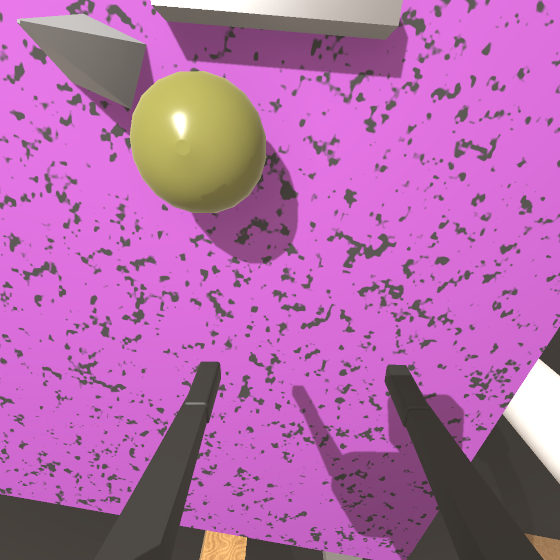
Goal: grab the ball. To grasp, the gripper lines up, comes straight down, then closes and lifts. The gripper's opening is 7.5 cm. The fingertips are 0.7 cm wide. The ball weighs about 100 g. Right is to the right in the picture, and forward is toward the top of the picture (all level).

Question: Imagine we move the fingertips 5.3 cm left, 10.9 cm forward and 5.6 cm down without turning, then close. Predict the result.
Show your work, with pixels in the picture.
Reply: Open fingertips: [118, 115] and [270, 117]
Their height above the table: 4.2 cm
Way in: clear.
The fingers overlap it by 2.5 cm from their tips.
Width at the pads: 6.2 cm
Once gripped, the pads press on it about 20° from head-on.
Weight: about 100 g
Center of mass: [201, 147], 1.4 cm horizontally from the middle of where it's gripped
The pads can hold that.
Answer: It's held firmly, and lifts cleanly.

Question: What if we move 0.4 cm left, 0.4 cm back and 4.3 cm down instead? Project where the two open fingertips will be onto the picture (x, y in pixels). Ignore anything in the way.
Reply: [228, 330] and [357, 332]

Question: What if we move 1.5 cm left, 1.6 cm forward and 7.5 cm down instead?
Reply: [216, 278] and [332, 280]

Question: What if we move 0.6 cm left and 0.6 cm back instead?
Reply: [208, 381] and [370, 384]

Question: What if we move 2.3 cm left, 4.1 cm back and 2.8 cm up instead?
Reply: [160, 491] and [337, 495]

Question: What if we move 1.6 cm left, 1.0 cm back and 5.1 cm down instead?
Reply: [211, 331] and [333, 333]

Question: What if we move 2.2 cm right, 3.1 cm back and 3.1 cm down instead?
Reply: [271, 382] and [401, 384]

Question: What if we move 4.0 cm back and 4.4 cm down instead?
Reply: [237, 379] and [357, 382]

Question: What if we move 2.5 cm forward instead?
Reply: [217, 322] and [392, 325]
